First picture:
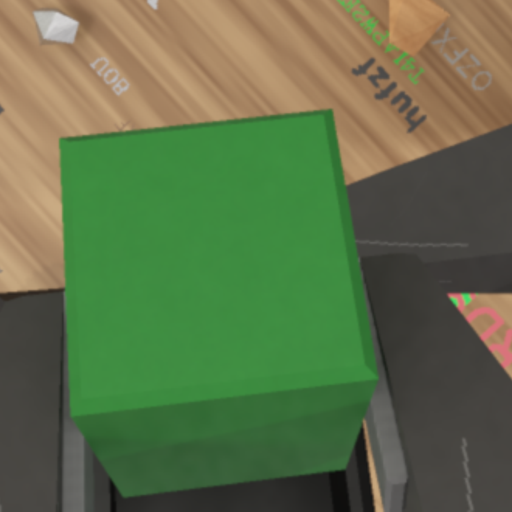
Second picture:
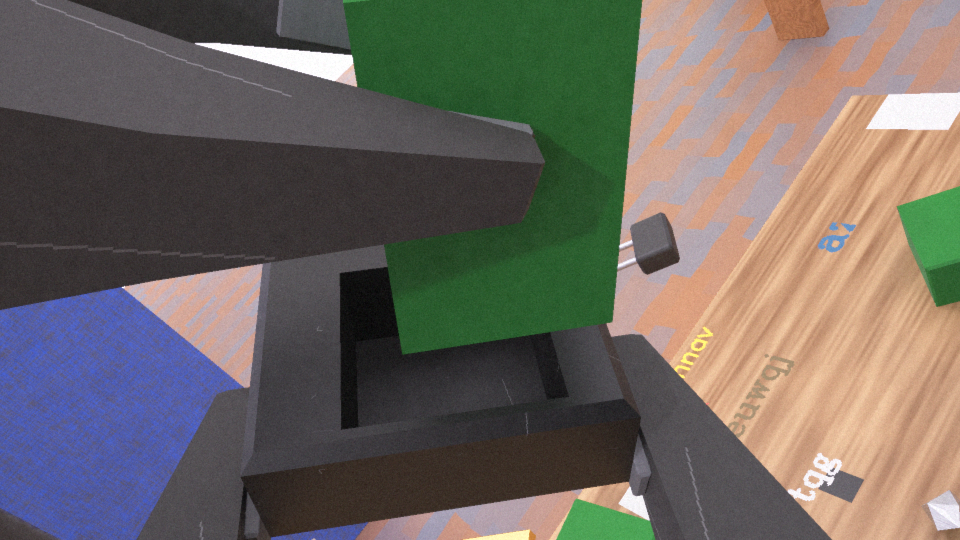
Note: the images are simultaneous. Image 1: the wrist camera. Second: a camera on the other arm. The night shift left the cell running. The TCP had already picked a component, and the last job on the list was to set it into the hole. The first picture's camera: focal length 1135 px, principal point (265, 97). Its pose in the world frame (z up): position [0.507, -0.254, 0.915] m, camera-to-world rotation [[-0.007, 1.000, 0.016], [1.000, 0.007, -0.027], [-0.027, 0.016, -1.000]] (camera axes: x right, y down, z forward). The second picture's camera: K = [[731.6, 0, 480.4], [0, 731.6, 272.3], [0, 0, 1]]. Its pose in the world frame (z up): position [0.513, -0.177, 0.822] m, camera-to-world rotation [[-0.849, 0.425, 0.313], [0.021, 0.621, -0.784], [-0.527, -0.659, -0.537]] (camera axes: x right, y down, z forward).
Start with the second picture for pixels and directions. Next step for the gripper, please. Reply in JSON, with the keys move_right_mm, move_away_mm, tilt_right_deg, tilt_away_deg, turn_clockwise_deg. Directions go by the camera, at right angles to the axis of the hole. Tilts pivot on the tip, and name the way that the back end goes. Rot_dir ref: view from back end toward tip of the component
{"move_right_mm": -7.8, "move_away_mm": -0.6, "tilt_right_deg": 0, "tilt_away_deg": -3, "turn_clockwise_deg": 1}
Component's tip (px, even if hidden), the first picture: (223, 375)
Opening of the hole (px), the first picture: (226, 449)
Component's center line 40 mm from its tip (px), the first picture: (213, 278)
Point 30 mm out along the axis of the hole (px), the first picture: (234, 397)
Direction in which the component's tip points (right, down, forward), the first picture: [-0.01, 0.47, 0.88]
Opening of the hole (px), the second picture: (443, 329)
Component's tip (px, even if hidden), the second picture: (490, 277)
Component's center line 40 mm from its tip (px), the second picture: (476, 14)
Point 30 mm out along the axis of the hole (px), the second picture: (426, 174)
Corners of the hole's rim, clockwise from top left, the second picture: (339, 272), (525, 249), (568, 396), (341, 429)
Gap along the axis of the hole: 9.9 mm
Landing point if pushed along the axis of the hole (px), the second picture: (492, 322)
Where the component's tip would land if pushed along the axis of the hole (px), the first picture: (221, 393)
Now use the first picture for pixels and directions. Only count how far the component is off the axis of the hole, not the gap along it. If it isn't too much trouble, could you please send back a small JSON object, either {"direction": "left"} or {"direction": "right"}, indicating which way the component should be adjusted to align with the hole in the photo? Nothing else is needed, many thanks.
{"direction": "right"}
